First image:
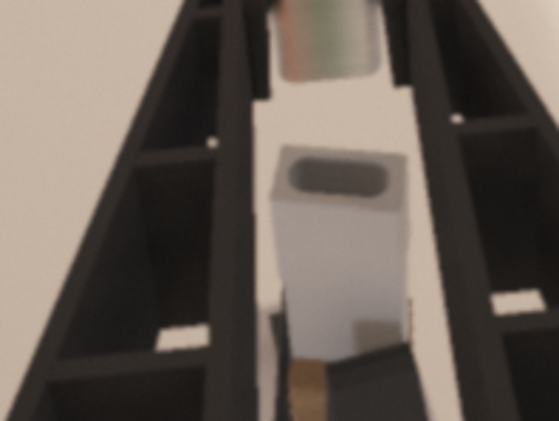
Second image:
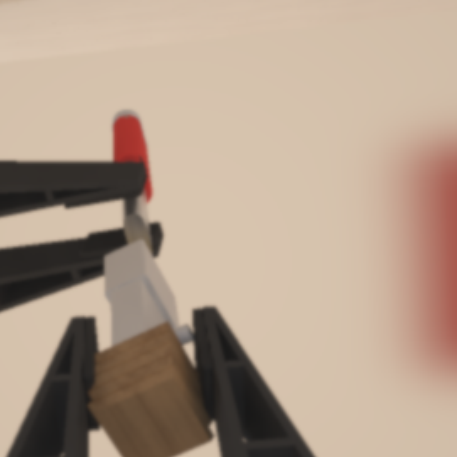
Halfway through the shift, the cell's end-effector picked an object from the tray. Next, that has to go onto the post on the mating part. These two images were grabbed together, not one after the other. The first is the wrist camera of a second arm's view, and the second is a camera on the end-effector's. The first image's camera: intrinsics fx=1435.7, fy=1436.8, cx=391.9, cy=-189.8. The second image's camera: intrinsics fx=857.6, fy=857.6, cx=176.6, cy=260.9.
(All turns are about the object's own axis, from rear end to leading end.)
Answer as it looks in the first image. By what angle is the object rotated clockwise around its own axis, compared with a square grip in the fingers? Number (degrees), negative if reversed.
23

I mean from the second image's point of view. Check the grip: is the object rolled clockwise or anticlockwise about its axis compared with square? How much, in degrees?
Anticlockwise, 23°

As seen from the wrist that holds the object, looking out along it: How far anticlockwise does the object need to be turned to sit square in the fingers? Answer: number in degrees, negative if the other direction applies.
-23
